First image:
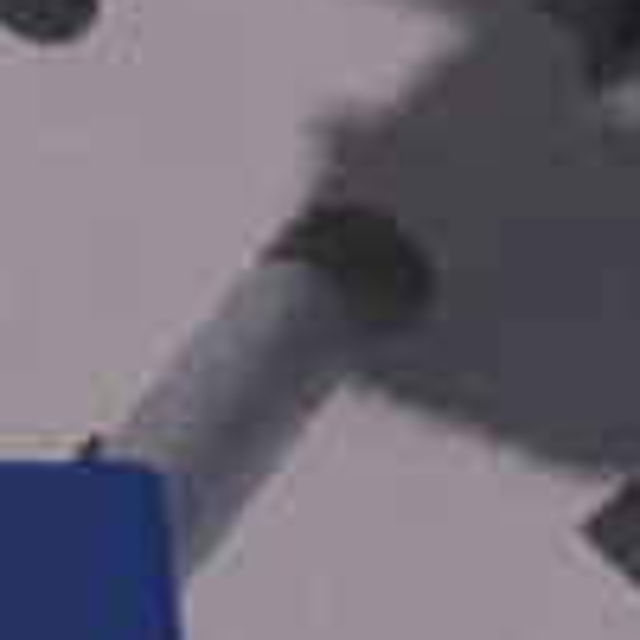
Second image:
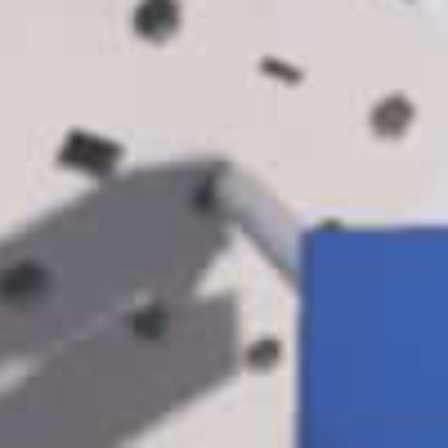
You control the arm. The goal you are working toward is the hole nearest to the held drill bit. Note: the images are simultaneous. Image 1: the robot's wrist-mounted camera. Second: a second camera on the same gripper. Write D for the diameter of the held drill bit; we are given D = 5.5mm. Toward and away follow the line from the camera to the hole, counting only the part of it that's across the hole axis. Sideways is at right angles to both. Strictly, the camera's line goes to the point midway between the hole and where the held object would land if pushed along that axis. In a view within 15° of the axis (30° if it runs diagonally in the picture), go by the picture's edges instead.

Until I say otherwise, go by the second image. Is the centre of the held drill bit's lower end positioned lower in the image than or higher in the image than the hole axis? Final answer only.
Higher
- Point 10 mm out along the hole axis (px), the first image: (261, 415)
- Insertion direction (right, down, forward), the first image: [0.45, -0.61, 0.65]
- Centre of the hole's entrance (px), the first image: (360, 273)
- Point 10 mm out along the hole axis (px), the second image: (252, 238)
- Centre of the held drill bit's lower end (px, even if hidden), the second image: (234, 187)
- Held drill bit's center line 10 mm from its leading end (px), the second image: (273, 230)
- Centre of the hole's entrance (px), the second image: (214, 199)
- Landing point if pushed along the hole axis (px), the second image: (228, 182)

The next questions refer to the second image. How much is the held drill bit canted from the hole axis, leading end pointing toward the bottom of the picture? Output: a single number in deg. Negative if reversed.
-2

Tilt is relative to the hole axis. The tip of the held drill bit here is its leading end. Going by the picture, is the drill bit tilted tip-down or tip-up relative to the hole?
tip-up

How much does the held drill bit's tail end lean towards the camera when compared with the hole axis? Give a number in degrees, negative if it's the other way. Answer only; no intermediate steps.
-3

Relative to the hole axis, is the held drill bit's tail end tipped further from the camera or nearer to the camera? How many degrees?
3° further
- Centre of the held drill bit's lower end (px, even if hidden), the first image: (298, 318)
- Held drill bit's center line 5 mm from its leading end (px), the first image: (249, 381)
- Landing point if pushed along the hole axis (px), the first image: (312, 298)

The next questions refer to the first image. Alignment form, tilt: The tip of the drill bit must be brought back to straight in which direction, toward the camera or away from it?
The tip must be brought back 3° toward the camera.

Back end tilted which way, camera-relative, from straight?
Toward the camera.
